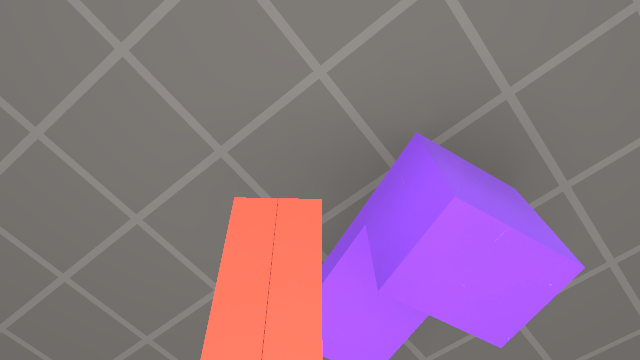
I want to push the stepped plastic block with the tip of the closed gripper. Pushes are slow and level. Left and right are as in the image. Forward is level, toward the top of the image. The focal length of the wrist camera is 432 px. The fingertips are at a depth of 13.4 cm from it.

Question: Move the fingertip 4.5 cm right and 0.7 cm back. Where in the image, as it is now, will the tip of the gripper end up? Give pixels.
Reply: (423, 233)

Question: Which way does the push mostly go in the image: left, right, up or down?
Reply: right

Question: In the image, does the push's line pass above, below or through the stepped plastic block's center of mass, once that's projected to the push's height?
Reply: Above it

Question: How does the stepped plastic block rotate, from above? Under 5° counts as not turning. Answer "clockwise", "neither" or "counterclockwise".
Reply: clockwise

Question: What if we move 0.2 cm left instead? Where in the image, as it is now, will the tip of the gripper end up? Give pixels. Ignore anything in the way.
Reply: (271, 215)

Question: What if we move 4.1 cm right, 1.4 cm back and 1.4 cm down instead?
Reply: (401, 227)
